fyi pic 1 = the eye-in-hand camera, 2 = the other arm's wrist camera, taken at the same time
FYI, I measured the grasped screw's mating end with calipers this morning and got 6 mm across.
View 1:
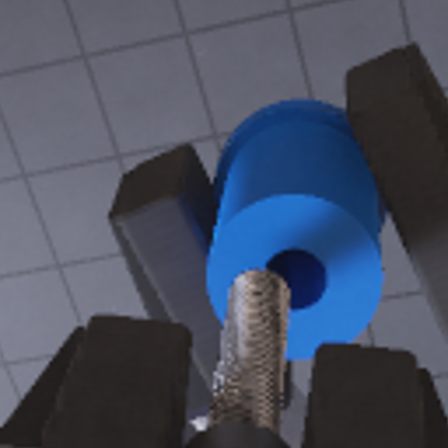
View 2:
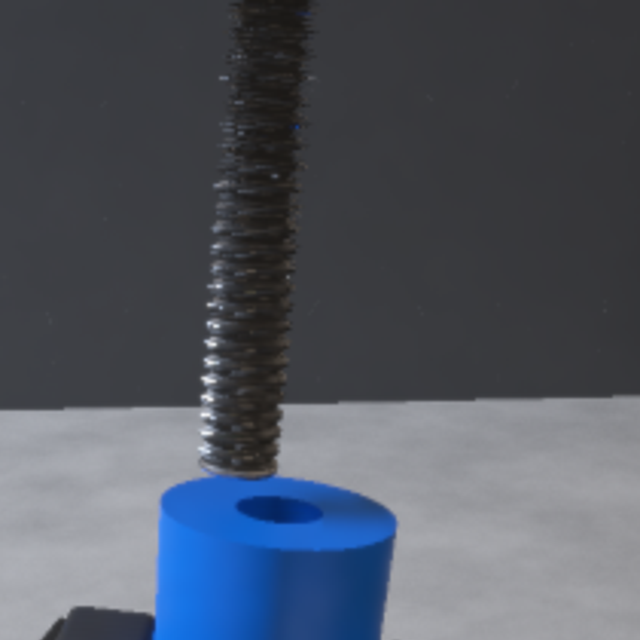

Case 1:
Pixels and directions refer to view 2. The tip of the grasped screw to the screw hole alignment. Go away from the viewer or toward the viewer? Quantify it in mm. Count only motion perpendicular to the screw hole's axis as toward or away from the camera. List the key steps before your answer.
View 2: leading end at [237, 469], screw hole at [279, 509]
View 1: leading end at [259, 294], screw hole at [294, 279]
Let g be the gap along the axis, d the offset away from view 2's camera, and s the offset to the right in view 2
s ≈ -3.3 mm
In view 2 it looks 2.5 mm out along the axis: 0.96 g + 0.29 d + 0.01 s = 2.5
In view 1 it looks 1.7 mm out along the axis: 0.37 g - 0.8 d - 0.48 s = 1.7
Solving: g = 2.4 mm, d = 0.9 mm
So: 0.9 mm toward
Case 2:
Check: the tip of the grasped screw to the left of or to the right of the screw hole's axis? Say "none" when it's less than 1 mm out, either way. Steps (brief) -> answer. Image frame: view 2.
Leading end at [237, 469], screw hole at [279, 509]
Gap along the axis ≈ 2.4 mm
Pushed straight in, it lands at [235, 501]
Its miss has a component of 44.4 px to the left
Scale that way ≈ 13.64 px/mm
Offset = 44.4 / 13.64 = 3.3 mm
So: Left
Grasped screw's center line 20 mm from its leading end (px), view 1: [249, 383]
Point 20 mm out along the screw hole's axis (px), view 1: [287, 365]
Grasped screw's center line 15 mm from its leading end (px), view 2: [255, 242]
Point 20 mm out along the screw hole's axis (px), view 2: [307, 204]
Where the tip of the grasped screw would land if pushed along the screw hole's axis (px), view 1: [261, 285]
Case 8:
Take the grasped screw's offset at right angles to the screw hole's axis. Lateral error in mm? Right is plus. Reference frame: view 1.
-3.2 mm
